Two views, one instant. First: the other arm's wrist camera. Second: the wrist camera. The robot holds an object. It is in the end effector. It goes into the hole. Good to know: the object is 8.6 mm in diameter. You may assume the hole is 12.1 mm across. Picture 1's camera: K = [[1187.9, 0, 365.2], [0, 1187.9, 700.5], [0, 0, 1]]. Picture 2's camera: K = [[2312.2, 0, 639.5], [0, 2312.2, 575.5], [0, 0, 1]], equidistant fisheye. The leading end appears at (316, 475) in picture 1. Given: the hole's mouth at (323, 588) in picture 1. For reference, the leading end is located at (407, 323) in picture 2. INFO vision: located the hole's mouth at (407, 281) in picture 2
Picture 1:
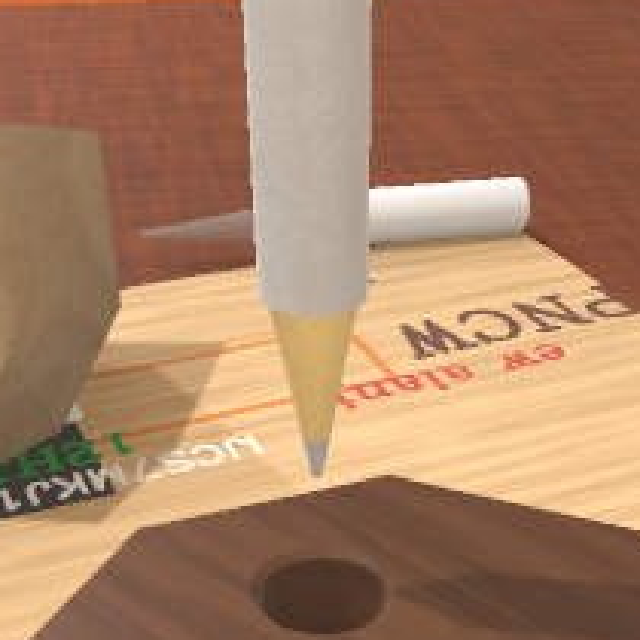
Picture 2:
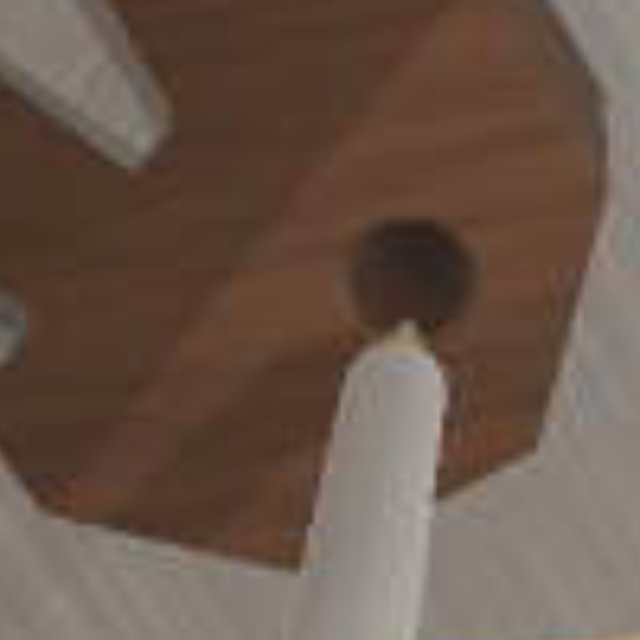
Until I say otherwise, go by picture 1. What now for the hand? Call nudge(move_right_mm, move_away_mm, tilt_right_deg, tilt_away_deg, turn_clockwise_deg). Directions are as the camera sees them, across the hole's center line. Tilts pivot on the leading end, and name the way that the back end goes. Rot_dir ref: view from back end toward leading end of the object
nudge(0.4, -0.6, 0, 0, 0)
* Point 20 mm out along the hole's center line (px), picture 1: (320, 393)
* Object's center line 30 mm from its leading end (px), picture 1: (309, 108)
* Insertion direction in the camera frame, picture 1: [-0.01, 0.74, 0.67]
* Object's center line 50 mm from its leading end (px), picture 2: (365, 559)
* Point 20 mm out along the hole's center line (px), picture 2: (393, 354)
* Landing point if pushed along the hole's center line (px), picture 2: (414, 281)
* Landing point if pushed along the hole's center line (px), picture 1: (318, 584)
